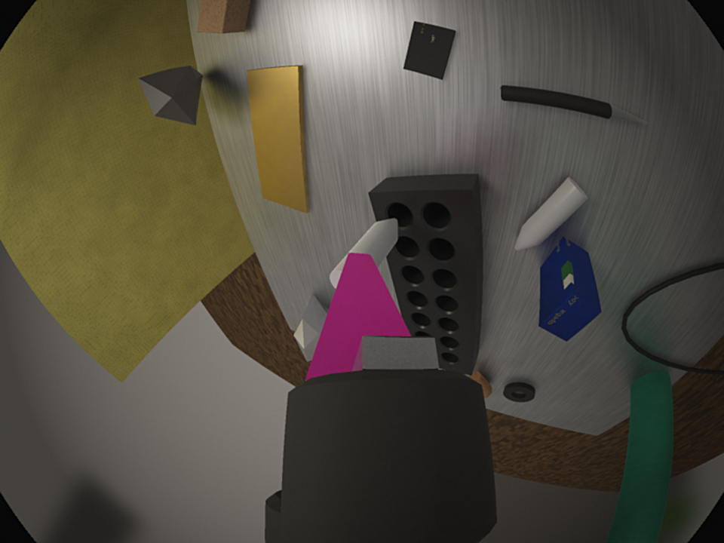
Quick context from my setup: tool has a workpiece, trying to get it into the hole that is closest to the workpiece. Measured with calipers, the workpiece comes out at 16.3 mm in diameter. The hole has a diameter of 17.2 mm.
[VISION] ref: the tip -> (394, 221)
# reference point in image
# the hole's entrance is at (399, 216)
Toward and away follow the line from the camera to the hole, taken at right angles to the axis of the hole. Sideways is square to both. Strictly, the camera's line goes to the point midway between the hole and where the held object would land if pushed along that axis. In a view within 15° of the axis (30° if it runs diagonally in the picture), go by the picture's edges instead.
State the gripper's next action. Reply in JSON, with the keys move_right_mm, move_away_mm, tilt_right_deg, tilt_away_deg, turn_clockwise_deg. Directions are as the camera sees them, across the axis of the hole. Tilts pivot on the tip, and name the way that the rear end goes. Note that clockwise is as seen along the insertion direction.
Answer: {"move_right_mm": 0.2, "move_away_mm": 0.8, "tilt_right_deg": -1, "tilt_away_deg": 0, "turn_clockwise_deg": 0}
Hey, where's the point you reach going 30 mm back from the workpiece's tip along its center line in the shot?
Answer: (372, 248)
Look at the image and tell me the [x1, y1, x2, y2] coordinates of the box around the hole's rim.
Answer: [386, 204, 411, 228]
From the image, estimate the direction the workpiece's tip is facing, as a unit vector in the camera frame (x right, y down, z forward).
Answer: [0.47, -0.62, 0.63]
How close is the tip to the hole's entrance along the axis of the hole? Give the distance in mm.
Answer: 7.8 mm
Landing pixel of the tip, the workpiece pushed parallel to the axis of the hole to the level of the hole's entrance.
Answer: (399, 215)
